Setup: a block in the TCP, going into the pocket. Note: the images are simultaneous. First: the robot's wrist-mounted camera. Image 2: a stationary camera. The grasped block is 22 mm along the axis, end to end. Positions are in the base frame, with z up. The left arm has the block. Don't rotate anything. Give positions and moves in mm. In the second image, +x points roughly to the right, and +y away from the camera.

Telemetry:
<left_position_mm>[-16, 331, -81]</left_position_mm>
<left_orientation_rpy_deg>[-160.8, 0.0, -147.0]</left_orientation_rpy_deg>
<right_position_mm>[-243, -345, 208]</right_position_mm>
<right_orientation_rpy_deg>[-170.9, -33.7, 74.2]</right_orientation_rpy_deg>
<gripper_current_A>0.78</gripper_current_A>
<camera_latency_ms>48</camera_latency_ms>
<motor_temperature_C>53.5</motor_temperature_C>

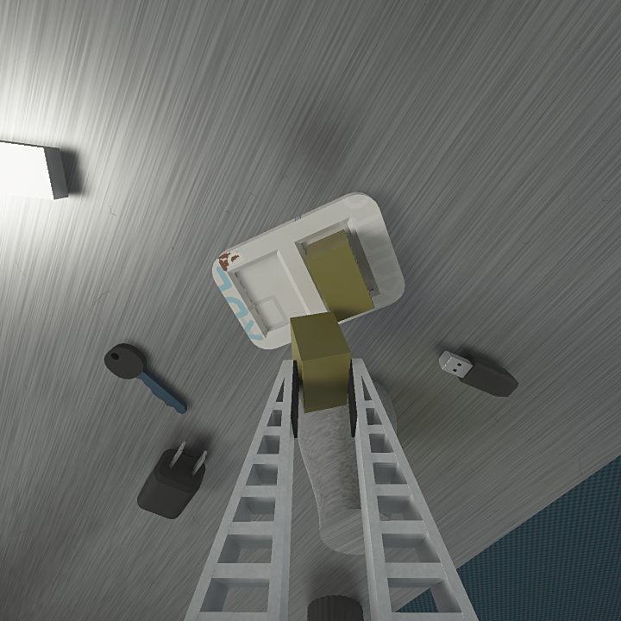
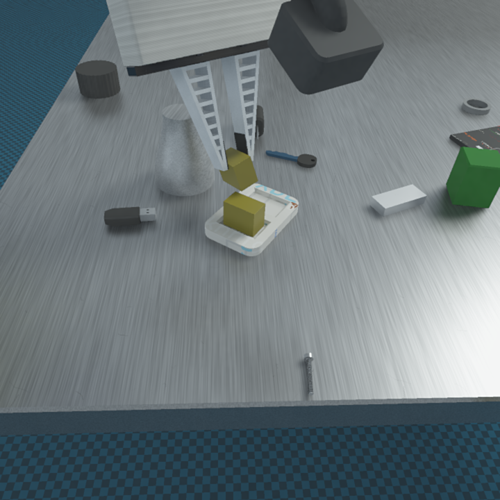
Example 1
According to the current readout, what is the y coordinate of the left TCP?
331
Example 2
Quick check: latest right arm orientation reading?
[-170.9, -33.7, 74.2]
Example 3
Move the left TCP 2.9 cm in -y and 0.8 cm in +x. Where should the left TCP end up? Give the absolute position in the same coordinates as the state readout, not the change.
[-8, 302, -81]
